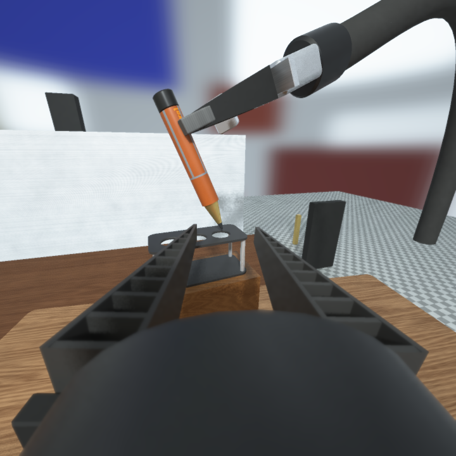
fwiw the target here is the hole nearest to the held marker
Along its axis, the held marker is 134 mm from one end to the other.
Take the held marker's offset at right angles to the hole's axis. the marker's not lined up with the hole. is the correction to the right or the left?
to the left
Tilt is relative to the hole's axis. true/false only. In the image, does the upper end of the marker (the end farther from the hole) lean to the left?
true
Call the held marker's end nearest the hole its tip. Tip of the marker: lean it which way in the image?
Left
